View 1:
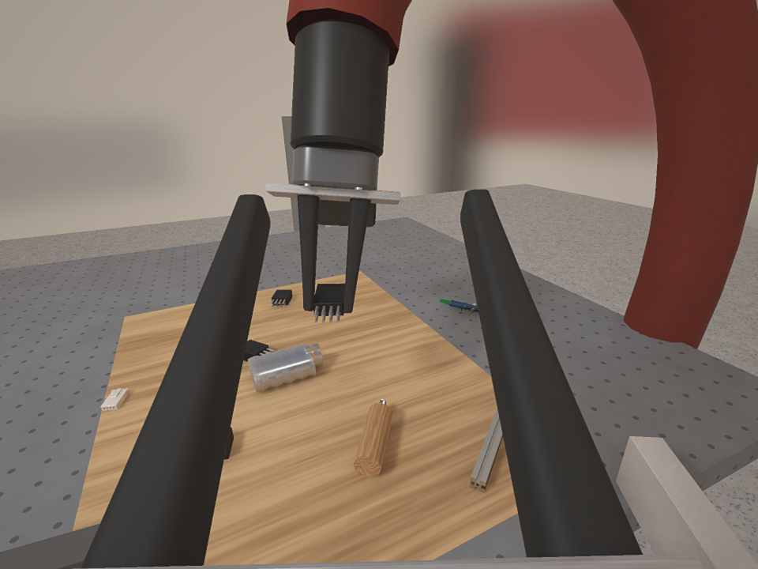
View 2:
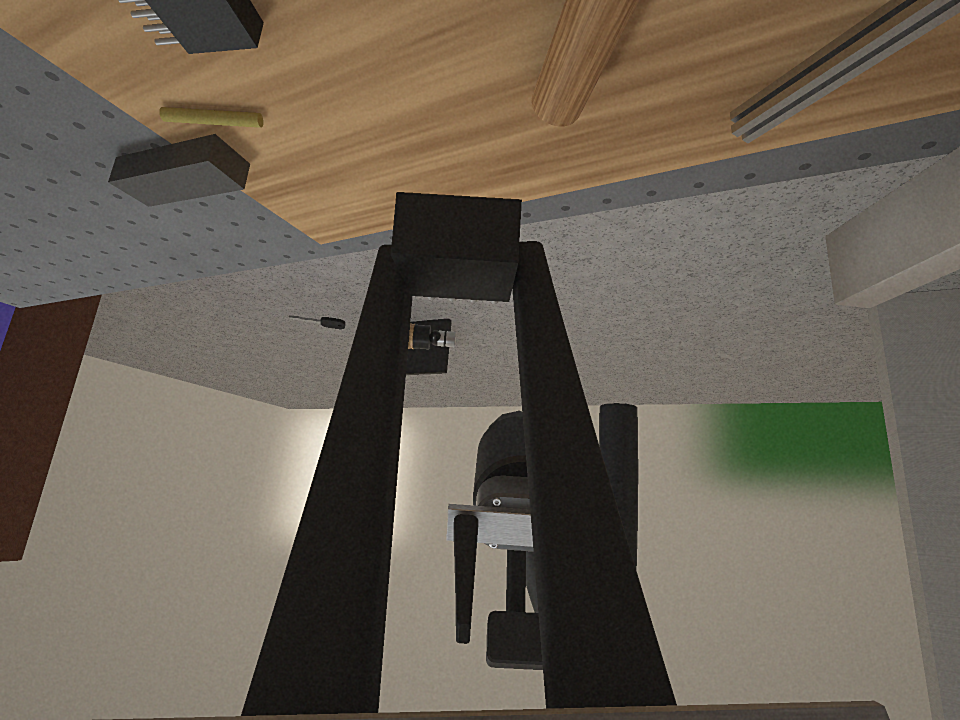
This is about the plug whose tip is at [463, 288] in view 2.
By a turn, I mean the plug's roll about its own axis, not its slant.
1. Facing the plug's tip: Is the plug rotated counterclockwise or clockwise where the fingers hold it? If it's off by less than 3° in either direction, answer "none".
Counterclockwise

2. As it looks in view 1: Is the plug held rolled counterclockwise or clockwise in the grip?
Counterclockwise

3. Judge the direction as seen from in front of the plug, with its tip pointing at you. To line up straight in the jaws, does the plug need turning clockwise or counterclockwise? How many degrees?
Clockwise, 5°
